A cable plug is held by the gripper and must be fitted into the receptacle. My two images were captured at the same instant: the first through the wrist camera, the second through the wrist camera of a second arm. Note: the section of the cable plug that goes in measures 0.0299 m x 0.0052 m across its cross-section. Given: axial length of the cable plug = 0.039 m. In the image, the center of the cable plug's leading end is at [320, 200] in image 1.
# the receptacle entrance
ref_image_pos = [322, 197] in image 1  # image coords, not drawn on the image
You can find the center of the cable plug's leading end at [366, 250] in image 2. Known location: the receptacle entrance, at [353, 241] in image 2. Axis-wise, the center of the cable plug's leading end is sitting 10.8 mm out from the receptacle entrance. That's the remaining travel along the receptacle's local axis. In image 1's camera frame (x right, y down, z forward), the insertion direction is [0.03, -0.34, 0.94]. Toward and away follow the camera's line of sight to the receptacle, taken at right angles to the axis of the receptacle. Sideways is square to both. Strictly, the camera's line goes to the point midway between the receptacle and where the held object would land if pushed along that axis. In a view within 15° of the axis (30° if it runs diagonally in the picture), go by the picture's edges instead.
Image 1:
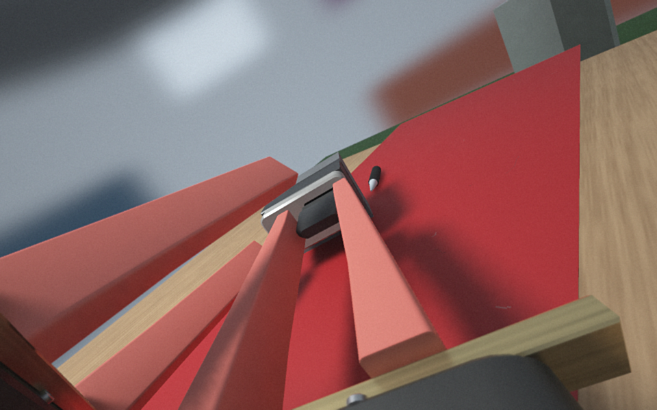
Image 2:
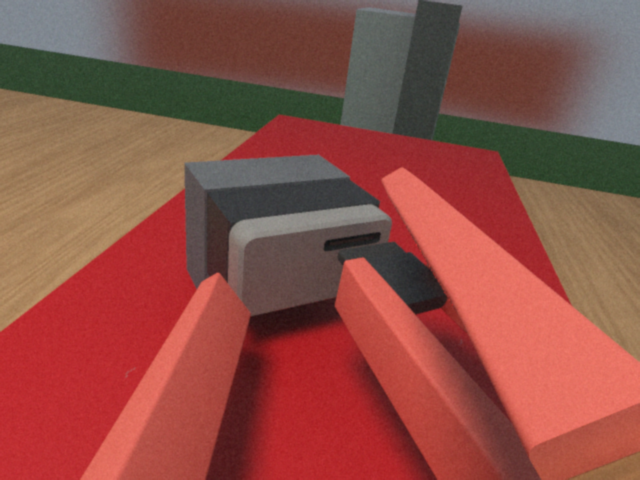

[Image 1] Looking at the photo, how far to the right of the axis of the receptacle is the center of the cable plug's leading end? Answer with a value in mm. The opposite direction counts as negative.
-0.7
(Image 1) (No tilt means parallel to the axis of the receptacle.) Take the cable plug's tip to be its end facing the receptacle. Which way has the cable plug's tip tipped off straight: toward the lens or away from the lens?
Toward the lens, by 4°.
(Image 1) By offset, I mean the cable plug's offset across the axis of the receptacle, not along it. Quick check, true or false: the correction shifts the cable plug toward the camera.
False
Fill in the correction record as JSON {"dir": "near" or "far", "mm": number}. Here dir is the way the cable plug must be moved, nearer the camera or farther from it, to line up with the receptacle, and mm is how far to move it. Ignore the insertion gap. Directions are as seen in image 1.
{"dir": "far", "mm": 1.2}
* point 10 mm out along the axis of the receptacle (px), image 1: [321, 202]
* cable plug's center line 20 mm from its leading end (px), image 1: [320, 212]
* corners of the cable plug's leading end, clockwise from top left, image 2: [338, 250], [395, 240], [393, 250], [336, 260]
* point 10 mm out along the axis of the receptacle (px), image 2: [365, 252]
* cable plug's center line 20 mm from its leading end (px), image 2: [392, 277]
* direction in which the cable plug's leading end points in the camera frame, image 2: [-0.45, -0.53, 0.71]
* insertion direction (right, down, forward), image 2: [-0.47, -0.47, 0.75]
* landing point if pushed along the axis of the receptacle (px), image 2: [353, 238]
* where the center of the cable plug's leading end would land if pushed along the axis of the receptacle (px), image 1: [321, 196]
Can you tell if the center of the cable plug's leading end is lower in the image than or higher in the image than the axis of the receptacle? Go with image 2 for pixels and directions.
higher
